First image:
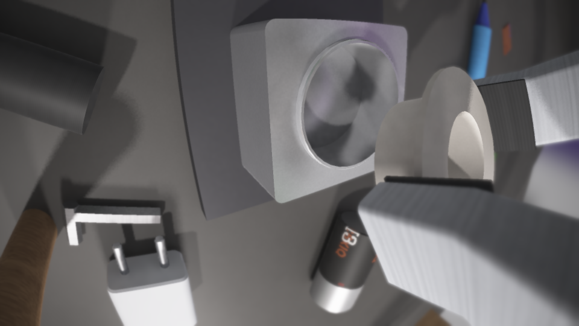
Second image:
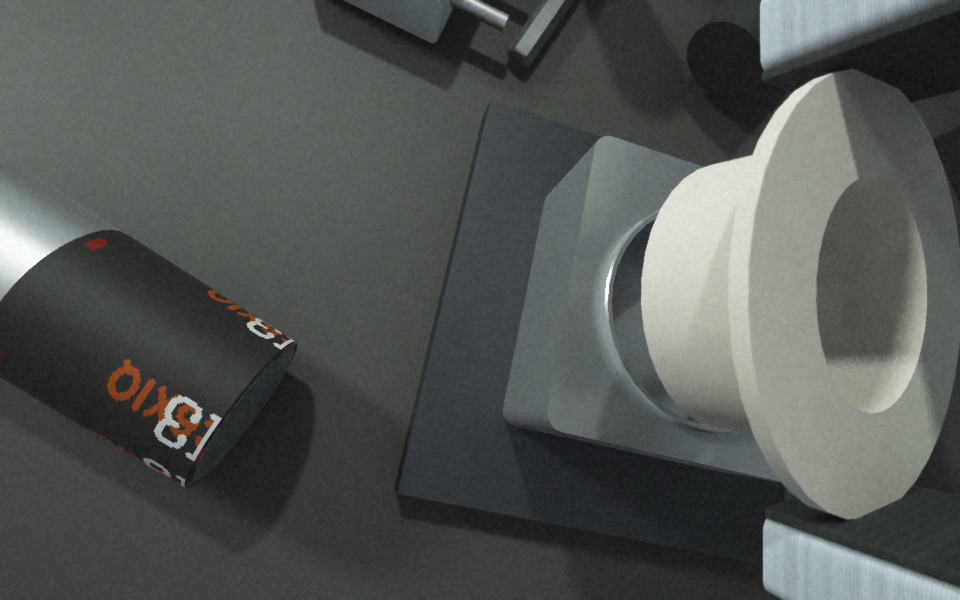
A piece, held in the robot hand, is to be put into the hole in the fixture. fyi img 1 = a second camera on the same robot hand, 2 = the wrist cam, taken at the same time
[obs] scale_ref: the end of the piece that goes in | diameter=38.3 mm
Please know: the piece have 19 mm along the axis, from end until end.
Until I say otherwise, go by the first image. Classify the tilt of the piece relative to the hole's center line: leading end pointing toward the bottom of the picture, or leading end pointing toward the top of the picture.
Down

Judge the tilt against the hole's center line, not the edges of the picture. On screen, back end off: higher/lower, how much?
Higher, 21.1°

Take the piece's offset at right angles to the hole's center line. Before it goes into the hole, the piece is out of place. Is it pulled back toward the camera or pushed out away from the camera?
Pushed out

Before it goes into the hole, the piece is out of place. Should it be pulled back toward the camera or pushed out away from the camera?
Pulled back

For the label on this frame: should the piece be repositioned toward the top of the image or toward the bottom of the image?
Top

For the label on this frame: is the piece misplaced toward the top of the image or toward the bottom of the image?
Bottom

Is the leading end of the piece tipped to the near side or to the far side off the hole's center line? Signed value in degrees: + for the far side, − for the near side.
+4.0
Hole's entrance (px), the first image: x=357, y=107
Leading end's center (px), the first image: x=413, y=163
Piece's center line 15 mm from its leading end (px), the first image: x=457, y=163
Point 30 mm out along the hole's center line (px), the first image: x=432, y=133
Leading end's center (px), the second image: x=731, y=295
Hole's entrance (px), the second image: x=714, y=312
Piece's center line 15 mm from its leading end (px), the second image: x=844, y=294
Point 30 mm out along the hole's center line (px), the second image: x=852, y=277
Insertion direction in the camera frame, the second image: [-0.22, 0.19, 0.96]
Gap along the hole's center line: 22.4 mm
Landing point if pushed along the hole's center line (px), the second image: x=651, y=318
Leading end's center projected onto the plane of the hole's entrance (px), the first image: x=365, y=140
